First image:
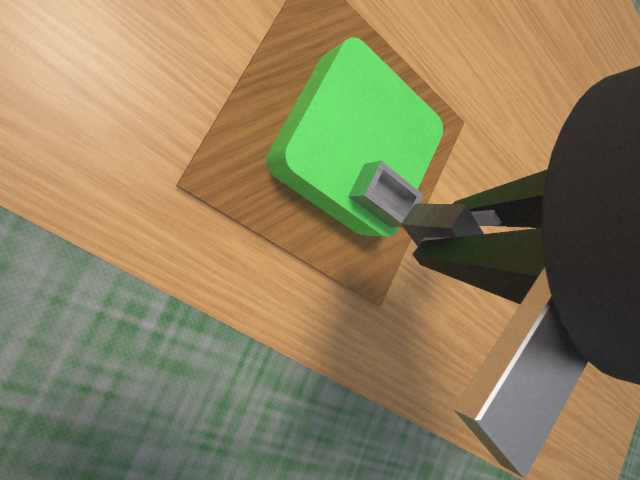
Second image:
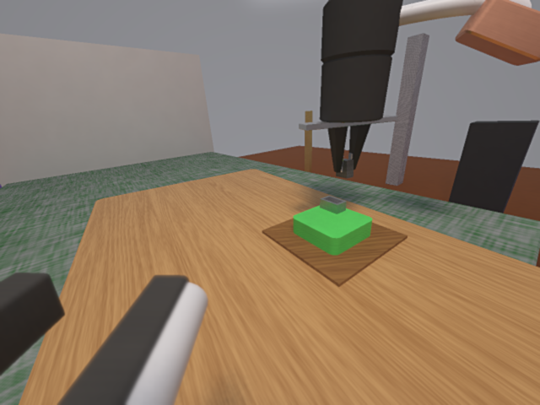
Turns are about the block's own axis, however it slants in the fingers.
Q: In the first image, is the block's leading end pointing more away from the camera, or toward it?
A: away
